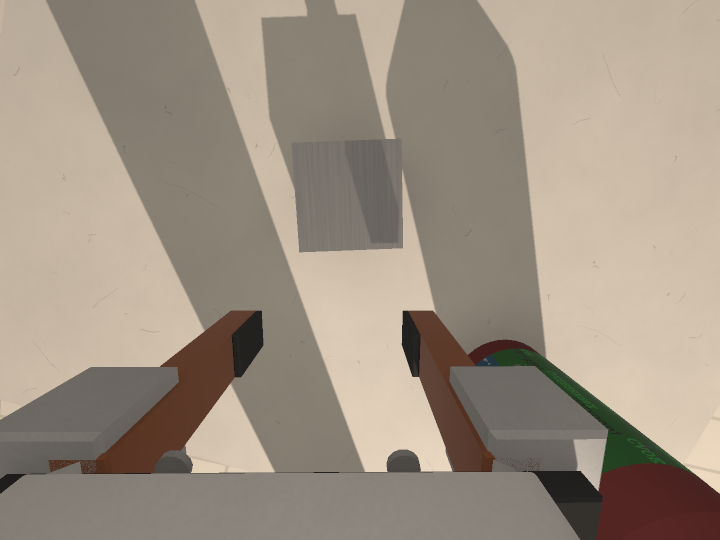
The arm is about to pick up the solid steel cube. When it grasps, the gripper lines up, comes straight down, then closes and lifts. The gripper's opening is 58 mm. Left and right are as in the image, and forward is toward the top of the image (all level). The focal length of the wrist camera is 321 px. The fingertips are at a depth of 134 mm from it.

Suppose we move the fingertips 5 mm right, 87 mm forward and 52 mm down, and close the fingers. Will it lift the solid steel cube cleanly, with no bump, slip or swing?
No.
